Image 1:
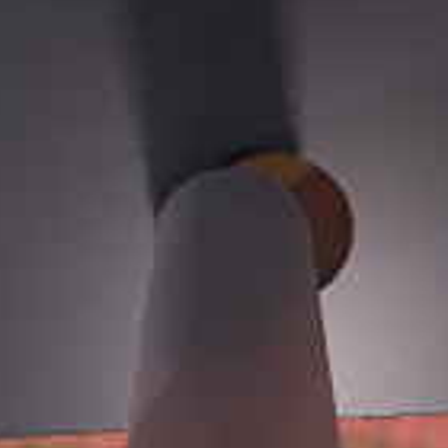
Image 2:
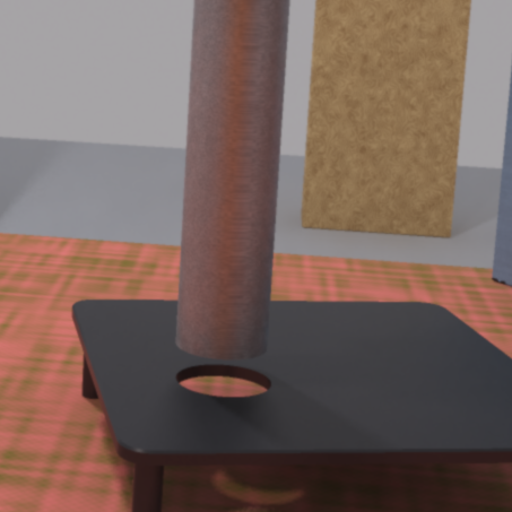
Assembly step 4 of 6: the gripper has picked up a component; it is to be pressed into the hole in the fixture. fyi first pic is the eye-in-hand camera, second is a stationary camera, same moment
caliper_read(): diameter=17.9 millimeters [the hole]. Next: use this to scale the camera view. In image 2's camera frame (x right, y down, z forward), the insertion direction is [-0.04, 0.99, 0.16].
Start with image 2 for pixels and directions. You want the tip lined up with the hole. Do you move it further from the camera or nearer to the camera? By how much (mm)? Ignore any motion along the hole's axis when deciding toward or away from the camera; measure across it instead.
4.8 mm nearer
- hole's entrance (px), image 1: [275, 230]
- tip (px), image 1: [232, 243]
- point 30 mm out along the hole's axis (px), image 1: [282, 318]
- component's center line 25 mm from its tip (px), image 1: [232, 319]
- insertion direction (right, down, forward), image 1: [0.00, -0.35, 0.94]
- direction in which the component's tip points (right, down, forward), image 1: [0.00, -0.35, 0.94]
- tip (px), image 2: [221, 345]
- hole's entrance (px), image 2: [223, 380]
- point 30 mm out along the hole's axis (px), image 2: [232, 223]
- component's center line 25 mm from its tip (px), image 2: [229, 216]
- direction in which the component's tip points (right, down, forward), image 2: [-0.04, 0.99, 0.16]
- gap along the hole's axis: 5.2 mm
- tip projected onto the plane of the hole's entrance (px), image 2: [219, 371]
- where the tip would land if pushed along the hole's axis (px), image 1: [232, 230]
